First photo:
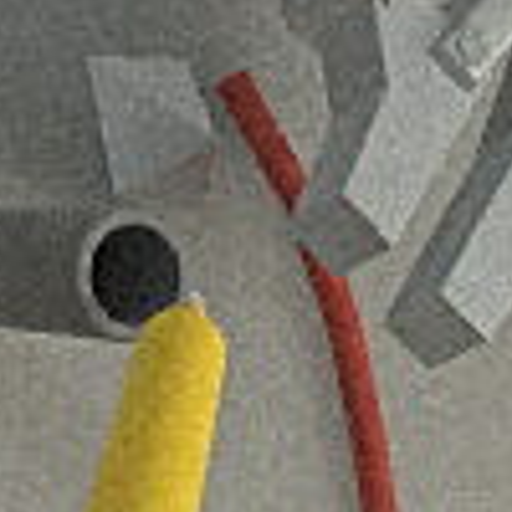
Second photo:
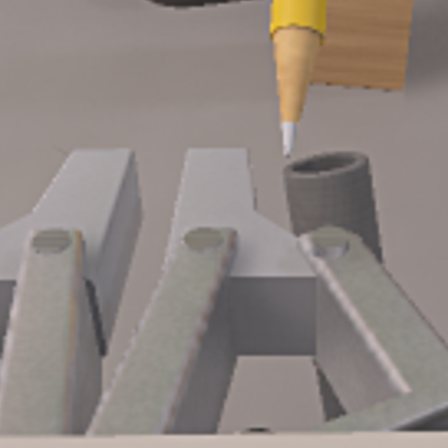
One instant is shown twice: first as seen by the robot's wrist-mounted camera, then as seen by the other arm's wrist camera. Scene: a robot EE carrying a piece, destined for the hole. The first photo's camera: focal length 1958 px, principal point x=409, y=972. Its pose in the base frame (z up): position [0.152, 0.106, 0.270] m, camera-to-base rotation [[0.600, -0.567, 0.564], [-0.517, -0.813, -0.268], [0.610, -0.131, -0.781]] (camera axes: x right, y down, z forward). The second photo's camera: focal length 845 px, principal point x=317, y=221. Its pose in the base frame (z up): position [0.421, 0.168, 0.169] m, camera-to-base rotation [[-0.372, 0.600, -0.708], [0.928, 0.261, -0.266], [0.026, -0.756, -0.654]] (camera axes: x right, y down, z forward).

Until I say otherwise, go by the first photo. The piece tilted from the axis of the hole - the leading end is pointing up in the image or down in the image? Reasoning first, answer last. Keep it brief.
Leading end at x=194, y=296
50 mm back along its center line: x=159, y=442
If it were straight, that would be at x=419, y=311
The difference has a component of 143.8 px down in the image
At about 10.6 px/mm, that's 143.8 / 10.6 = 13.6 mm
Its tail end leans asin(13.6 / 50) = 16° that way, so its leading end points up in the image
Answer: up
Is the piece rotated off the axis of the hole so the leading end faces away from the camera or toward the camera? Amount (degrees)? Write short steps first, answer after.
Leading end at x=194, y=296
50 mm back along its center line: x=159, y=442
If it were straight, that would be at x=419, y=311
The difference has a component of 214.7 px toward the camera
At about 8.92 px/mm, that's 214.7 / 8.92 = 24.1 mm
Its tail end leans asin(24.1 / 50) = 29° that way, so its leading end points away from the camera
Answer: away, 29°
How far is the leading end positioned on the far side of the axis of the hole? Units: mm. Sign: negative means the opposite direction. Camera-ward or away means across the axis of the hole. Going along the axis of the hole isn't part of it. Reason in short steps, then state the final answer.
The first photo: leading end at x=194, y=296, hole at x=136, y=276
The second photo: leading end at x=287, y=154, hole at x=325, y=162
Let g be the gap along the axis, d the offset away from the first photo's camera, and s the offset downward in the first photo
s ≈ 1.9 mm
In the first photo it looks 6.9 mm out along the axis: 0.42 g + 0.91 d - 0.01 s = 6.9
In the second photo it looks 2.3 mm out along the axis: 0.97 g - 0.14 d + 0.18 s = 2.3
Solving: g = 2.9 mm, d = 6.3 mm
Answer: 6.3
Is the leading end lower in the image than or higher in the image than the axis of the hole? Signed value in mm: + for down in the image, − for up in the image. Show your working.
Leading end at x=194, y=296, hole at x=136, y=276
Gap along the axis ≈ 2.9 mm
Pushed straight in, it lands at x=184, y=295
Its miss has a component of 16.7 px down in the image
Scale that way ≈ 8.88 px/mm
Offset = 16.7 / 8.88 = 1.9 mm
Answer: 1.9
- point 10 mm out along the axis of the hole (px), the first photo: x=173, y=277
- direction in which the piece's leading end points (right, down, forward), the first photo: [-0.02, -0.57, 0.82]
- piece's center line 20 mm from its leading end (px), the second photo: x=296, y=47
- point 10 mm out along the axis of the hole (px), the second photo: x=316, y=106
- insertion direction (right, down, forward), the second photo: [0.15, 0.94, 0.30]
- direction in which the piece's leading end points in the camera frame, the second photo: [-0.07, 0.97, -0.24]
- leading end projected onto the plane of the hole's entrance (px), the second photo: x=290, y=171
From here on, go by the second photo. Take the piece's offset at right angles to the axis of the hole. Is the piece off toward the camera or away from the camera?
toward the camera
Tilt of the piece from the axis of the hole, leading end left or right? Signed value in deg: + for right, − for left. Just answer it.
-13
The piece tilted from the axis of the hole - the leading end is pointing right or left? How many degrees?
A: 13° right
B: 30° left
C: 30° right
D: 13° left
D
